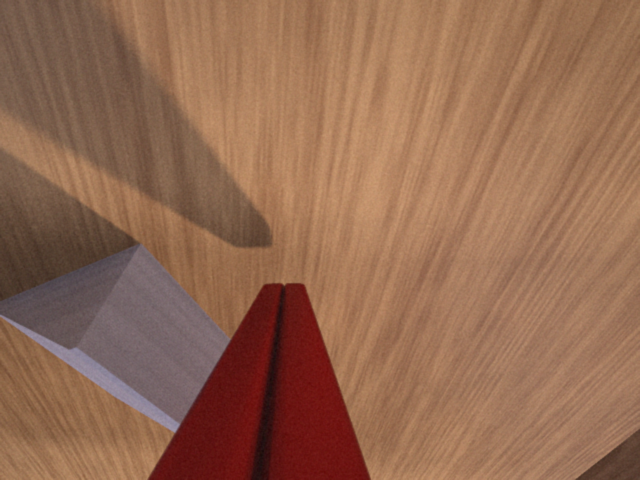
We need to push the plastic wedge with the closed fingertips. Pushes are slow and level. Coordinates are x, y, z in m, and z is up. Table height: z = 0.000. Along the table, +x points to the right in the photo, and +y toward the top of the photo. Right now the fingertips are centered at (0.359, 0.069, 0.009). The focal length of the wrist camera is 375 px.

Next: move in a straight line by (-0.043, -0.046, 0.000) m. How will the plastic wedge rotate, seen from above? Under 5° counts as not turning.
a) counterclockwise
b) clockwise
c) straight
b

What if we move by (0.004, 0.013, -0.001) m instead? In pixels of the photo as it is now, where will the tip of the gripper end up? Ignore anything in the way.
(297, 249)

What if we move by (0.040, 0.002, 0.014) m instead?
(449, 324)
